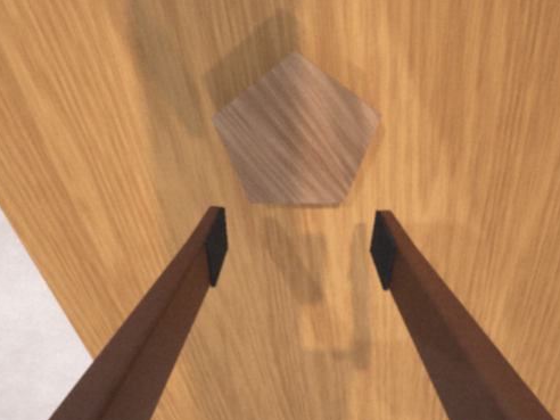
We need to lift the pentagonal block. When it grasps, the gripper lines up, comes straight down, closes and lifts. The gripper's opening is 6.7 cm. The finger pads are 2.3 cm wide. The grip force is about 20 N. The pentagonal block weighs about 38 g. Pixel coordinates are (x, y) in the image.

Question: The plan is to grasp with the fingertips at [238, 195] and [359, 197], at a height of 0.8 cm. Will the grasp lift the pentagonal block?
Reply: Yes.
